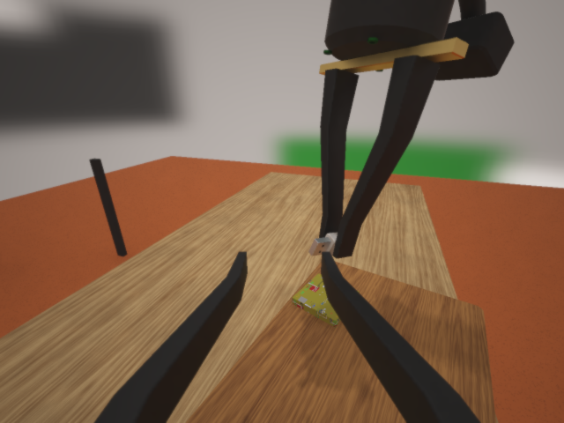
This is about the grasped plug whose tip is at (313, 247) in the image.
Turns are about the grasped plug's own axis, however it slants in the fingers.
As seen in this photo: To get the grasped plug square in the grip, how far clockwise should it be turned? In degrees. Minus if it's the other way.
-17
